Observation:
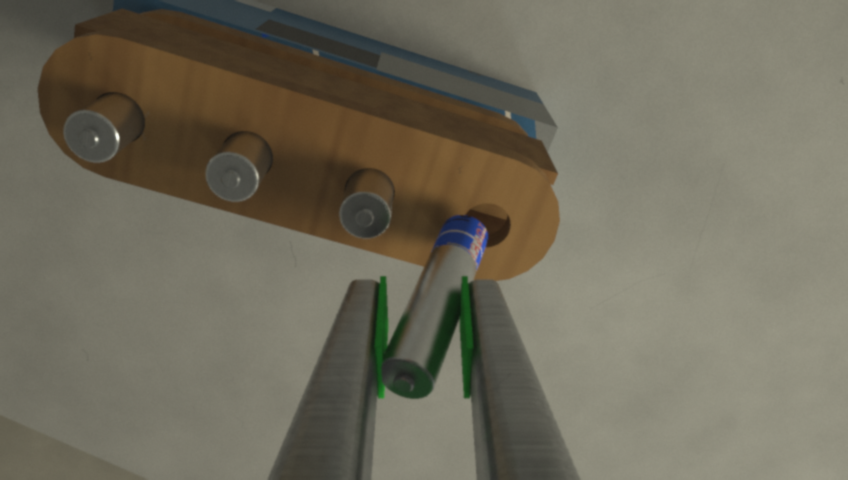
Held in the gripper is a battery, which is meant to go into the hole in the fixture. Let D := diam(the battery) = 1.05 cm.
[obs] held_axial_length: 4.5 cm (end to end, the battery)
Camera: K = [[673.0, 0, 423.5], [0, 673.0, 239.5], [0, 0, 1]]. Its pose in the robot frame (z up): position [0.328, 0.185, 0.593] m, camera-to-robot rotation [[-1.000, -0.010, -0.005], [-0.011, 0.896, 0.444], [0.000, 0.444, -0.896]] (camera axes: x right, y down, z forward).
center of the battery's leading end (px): (465, 233)
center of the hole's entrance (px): (486, 225)
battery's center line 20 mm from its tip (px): (441, 291)
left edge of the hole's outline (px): (462, 229)
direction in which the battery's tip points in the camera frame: [0.29, -0.59, 0.76]
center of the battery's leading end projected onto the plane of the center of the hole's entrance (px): (464, 227)
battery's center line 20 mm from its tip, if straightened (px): (470, 277)
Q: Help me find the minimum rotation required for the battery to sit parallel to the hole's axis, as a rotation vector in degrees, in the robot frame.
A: [11, -17, 0]
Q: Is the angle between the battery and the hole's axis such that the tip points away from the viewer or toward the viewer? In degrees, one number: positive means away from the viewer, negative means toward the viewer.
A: -8.5
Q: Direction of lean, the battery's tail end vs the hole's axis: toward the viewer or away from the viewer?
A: away
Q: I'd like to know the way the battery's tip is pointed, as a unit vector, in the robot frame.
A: [-0.28, -0.20, -0.94]
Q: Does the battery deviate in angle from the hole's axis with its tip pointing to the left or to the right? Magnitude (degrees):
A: 18.4° right
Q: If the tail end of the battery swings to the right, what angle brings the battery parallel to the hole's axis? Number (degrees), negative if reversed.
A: 18.4
